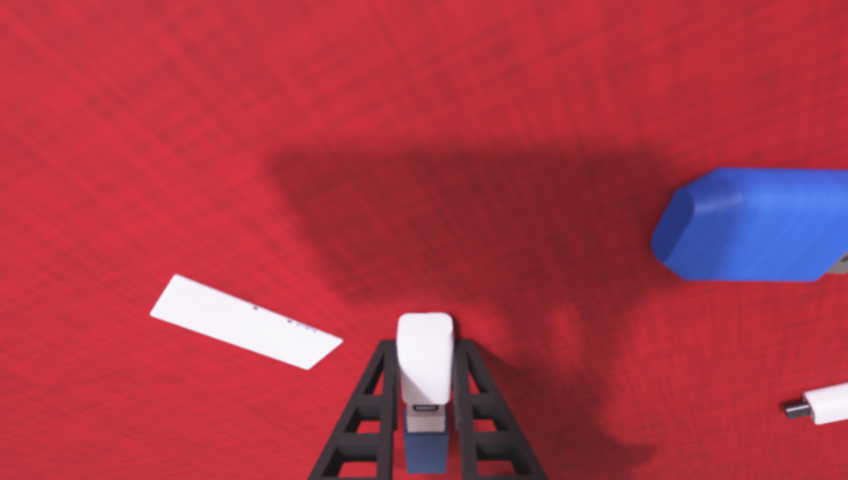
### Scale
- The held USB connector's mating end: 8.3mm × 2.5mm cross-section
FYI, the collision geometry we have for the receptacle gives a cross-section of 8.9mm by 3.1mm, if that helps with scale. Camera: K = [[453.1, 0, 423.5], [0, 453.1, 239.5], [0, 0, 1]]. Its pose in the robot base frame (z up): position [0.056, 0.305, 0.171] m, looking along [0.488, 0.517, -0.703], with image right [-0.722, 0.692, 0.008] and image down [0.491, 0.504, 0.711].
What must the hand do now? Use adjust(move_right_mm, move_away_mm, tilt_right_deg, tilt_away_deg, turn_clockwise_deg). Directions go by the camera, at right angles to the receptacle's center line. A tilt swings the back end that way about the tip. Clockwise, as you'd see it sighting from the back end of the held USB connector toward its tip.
adjust(-0.2, -0.2, 0, 0, 0)
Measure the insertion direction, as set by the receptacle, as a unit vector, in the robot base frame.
[0.69, 0.73, 0.00]
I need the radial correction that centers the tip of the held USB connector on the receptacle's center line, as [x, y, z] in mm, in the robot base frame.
[0.2, -0.2, 0.2]
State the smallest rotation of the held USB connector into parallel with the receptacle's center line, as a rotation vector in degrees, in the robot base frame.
[0, 0, 0]
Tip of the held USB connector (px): (426, 403)
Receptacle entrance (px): (425, 406)
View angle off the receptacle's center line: 24.5°
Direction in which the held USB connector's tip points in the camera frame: [0.01, 0.70, 0.71]
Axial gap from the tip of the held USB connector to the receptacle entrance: 2.2 mm
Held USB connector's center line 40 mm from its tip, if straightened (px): (425, 336)
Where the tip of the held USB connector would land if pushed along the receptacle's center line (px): (426, 406)
